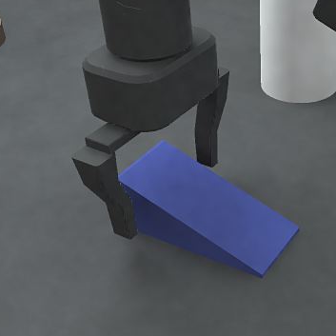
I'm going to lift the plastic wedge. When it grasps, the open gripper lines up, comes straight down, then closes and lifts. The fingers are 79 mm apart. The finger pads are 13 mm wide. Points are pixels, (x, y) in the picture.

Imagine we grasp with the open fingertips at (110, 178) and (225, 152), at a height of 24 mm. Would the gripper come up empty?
Yes.
